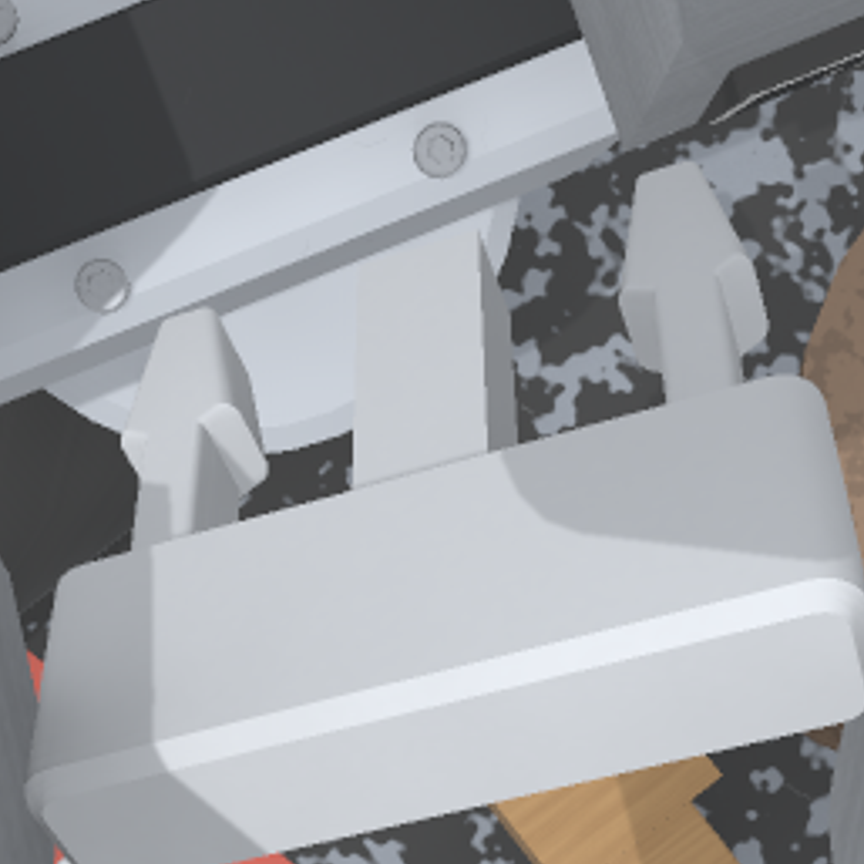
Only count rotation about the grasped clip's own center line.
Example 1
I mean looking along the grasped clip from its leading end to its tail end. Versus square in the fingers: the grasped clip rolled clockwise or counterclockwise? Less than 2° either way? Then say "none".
clockwise
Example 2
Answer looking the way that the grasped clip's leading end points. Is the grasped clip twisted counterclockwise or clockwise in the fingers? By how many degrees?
19° counterclockwise
